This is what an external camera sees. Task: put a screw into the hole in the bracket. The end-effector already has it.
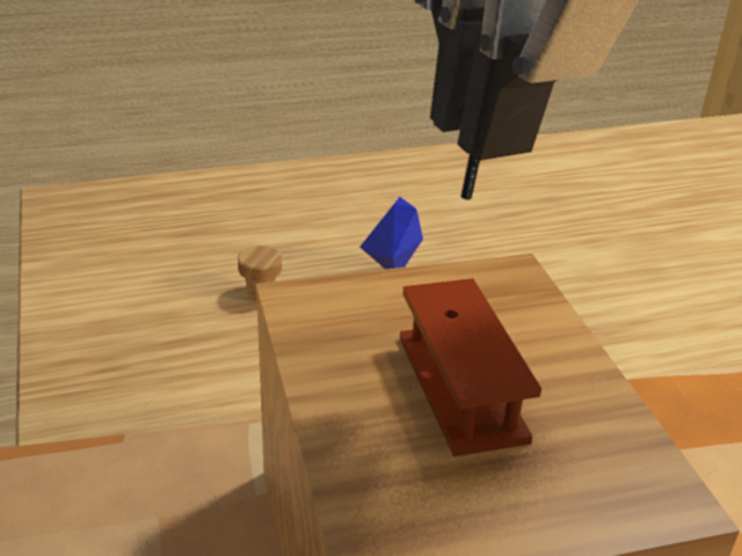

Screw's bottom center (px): (466, 197)
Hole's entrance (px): (451, 314)
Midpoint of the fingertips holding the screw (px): (479, 134)
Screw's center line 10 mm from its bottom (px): (472, 169)
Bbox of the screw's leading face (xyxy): [460, 194, 472, 200]
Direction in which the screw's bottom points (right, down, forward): [-0.12, 0.80, 0.59]
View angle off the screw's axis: 60.1°
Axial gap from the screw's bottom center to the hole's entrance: 45.1 mm
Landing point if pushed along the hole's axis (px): (453, 313)
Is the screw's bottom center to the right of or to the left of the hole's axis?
Right
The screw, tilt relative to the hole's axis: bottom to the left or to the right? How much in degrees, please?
5.0° left
